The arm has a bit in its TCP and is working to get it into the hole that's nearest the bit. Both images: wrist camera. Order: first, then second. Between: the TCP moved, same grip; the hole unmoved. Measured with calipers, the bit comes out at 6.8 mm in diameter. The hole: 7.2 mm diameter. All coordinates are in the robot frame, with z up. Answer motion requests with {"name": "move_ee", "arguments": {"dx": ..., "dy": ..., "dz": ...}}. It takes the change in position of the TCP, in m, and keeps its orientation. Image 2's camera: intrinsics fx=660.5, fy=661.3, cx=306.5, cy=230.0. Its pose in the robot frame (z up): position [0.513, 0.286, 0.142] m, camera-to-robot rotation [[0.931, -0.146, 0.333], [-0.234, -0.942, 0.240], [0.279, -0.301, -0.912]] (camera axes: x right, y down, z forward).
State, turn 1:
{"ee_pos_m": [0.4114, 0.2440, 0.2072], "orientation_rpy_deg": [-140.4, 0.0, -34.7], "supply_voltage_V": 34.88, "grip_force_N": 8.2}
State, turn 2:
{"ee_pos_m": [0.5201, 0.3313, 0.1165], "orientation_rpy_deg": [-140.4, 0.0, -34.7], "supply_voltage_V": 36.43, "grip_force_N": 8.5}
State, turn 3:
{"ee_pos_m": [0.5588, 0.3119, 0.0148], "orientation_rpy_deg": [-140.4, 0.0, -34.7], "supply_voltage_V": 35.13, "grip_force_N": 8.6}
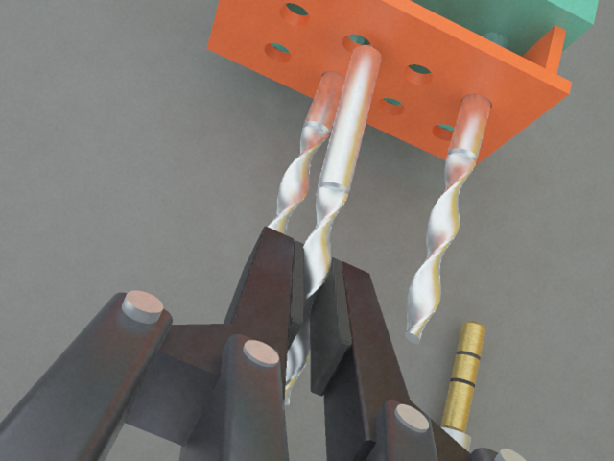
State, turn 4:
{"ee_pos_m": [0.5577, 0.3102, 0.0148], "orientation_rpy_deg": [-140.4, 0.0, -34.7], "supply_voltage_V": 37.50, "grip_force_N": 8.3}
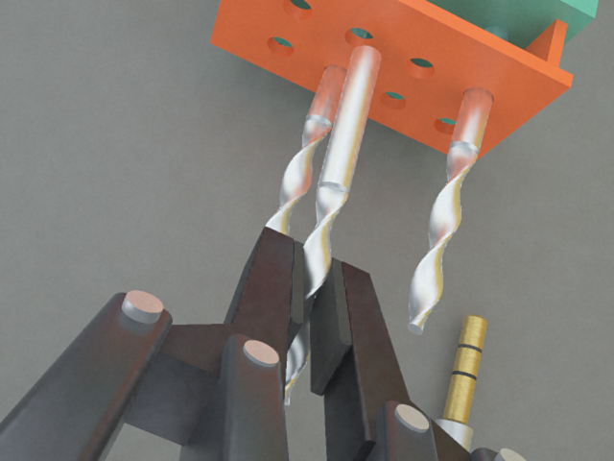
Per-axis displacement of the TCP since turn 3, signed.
[-0.0011, -0.0017, 0.0000]
